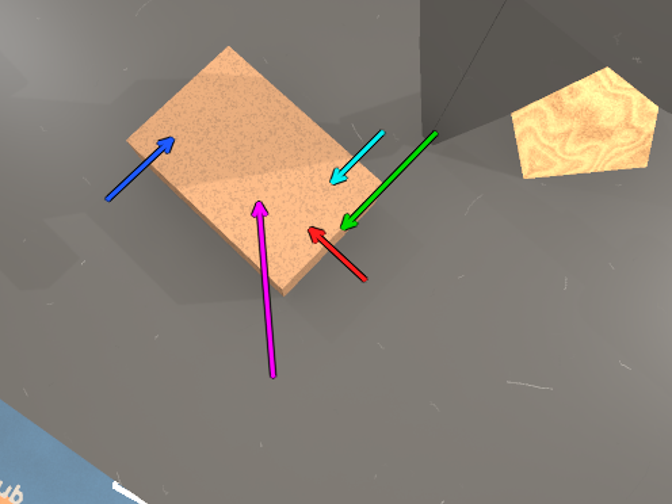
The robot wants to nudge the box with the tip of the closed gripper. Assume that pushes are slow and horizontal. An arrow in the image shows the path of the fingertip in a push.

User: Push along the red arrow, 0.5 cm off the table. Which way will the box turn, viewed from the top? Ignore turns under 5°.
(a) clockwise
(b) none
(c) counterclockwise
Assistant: b
